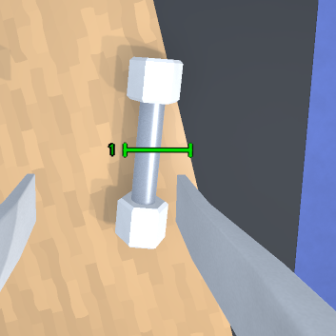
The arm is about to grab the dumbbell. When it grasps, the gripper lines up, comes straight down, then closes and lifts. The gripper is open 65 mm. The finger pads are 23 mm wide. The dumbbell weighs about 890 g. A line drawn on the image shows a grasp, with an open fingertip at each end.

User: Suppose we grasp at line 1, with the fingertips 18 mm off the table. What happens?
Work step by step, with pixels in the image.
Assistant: Open fingertips: (124, 149) and (190, 150)
Way in: clear.
The fingers overlap it by 16 mm from their tips.
Width at the pads: 23 mm
Once gripped, the pads press on it head-on.
Weight: about 890 g
Center of mass: (147, 151), 1 mm horizontally from the middle of where it's gripped
The pads can hold that.
Answer: It's held firmly, and lifts cleanly.
